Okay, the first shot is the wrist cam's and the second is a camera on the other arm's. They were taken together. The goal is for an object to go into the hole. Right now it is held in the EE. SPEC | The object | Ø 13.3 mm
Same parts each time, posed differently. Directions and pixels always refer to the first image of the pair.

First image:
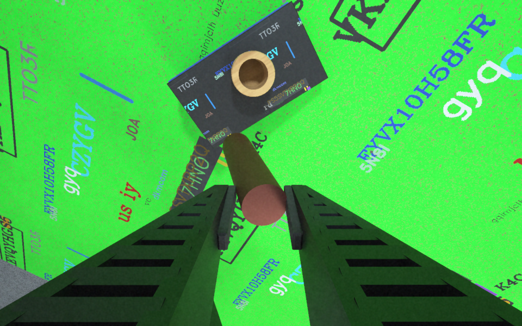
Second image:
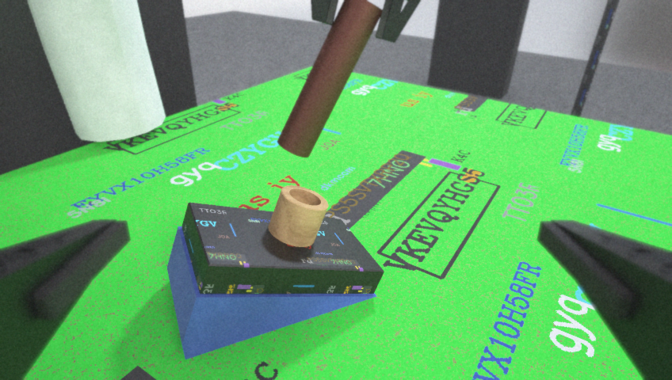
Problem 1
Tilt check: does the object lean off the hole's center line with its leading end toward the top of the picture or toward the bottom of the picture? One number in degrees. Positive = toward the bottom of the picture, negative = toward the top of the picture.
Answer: 0
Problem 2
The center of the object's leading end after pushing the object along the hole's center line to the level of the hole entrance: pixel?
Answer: (235, 131)
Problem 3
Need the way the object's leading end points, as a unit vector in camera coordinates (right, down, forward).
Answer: [-0.22, -0.36, 0.91]
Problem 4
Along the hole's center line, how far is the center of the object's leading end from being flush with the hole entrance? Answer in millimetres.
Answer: 29 mm

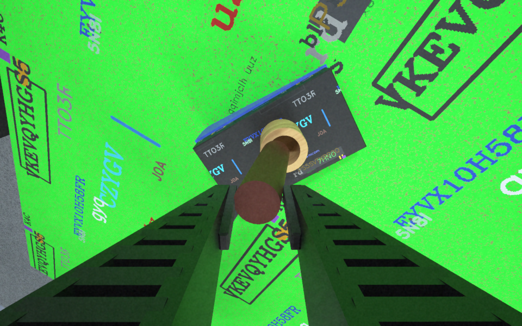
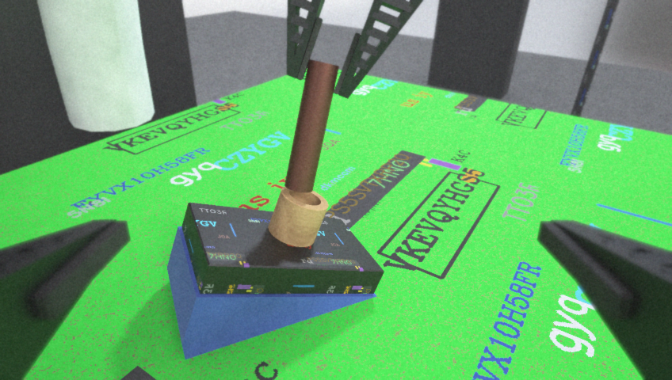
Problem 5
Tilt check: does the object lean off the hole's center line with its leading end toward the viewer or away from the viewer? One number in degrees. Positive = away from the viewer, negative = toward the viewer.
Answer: 6
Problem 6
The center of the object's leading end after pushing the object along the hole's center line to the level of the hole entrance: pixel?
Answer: (275, 152)
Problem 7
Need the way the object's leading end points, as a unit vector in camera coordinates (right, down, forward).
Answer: [0.14, -0.28, 0.95]
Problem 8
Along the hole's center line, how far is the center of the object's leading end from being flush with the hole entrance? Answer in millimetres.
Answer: 3 mm

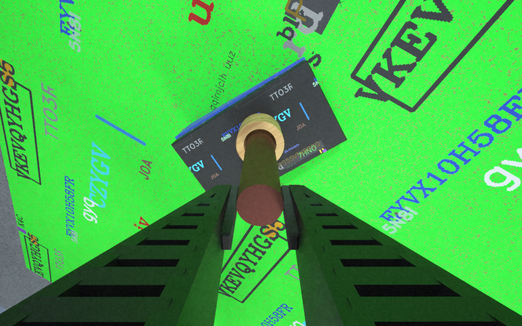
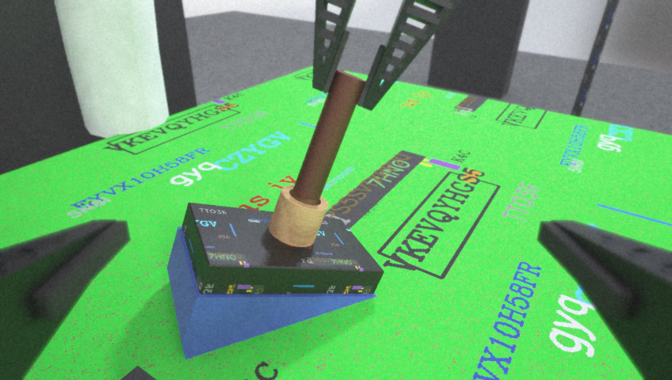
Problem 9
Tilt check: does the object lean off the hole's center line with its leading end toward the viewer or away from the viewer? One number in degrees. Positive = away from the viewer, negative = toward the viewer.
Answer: 0
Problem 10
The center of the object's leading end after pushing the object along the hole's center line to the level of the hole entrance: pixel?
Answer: (260, 145)
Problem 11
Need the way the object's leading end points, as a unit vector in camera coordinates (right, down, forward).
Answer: [0.00, -0.36, 0.93]
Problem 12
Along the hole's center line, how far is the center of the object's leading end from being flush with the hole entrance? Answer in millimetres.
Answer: 2 mm

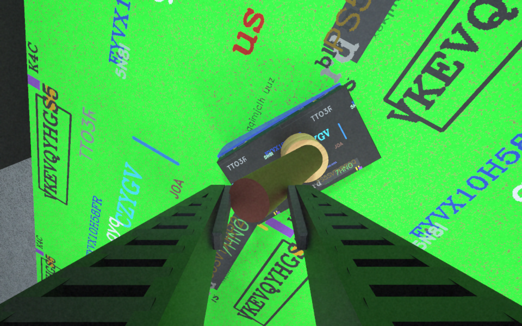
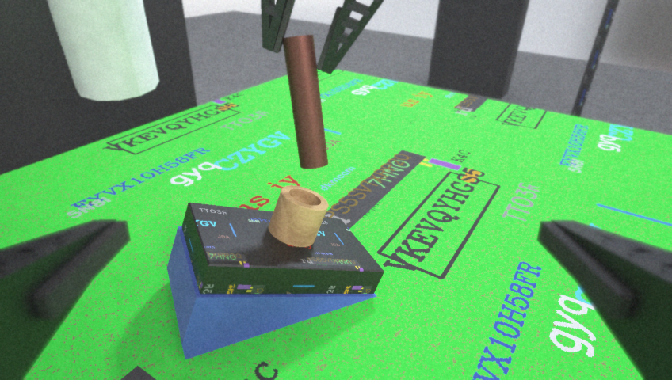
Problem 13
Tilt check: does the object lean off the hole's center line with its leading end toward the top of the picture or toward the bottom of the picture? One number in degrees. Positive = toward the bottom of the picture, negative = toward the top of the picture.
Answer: 1
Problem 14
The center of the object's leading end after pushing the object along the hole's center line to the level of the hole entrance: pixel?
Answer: (303, 151)
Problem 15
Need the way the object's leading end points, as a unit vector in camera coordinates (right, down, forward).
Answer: [0.45, -0.23, 0.86]
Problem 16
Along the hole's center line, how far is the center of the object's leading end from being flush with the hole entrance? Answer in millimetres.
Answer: 15 mm
